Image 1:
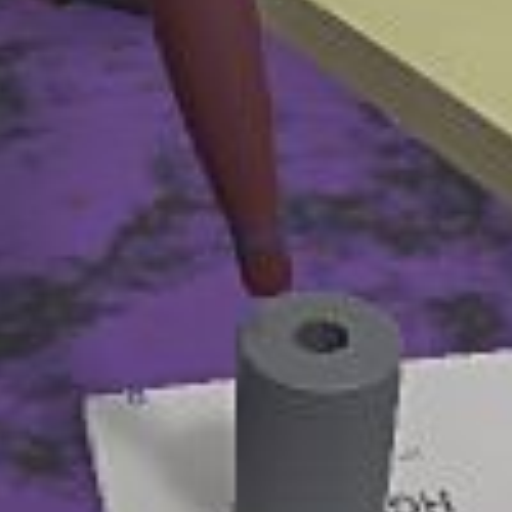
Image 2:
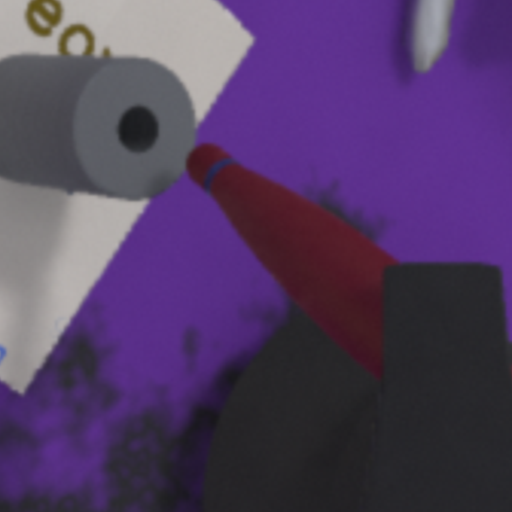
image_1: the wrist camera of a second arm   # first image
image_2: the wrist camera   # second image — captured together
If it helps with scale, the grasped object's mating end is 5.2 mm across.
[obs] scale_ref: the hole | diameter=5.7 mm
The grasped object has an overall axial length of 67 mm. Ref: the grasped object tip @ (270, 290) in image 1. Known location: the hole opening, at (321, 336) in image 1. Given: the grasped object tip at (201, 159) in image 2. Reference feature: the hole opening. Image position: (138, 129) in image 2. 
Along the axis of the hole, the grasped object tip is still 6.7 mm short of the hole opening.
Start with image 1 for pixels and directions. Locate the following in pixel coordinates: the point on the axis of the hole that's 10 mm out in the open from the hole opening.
(326, 255)

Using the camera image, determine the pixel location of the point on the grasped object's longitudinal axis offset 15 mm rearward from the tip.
(236, 148)

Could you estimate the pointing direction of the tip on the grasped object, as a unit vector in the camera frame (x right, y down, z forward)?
[0.23, 0.85, 0.48]

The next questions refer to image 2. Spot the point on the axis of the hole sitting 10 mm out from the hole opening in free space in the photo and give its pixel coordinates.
(184, 133)

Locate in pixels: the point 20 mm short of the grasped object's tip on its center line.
(288, 234)

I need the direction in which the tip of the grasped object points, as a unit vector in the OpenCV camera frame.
[-0.57, -0.48, 0.67]

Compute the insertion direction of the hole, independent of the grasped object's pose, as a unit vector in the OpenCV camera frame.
[-0.66, -0.13, 0.74]

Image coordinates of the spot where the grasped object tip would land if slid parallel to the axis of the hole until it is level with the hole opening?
(170, 155)

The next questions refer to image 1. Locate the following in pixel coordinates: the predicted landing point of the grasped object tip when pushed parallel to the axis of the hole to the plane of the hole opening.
(268, 343)

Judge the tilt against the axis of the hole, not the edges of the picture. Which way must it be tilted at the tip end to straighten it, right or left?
left

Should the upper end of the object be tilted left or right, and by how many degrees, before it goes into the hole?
Right, 15 degrees

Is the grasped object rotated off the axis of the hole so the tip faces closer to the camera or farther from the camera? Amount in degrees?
15° closer

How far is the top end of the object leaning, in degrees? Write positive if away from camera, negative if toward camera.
+15°

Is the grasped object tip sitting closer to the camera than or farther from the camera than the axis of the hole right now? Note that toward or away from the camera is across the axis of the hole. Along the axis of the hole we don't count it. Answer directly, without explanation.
closer

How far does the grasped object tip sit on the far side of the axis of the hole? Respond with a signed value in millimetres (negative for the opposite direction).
-1.7

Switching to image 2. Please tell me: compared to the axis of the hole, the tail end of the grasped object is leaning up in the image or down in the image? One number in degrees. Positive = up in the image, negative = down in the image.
-21

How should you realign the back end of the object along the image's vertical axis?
Tilt it up
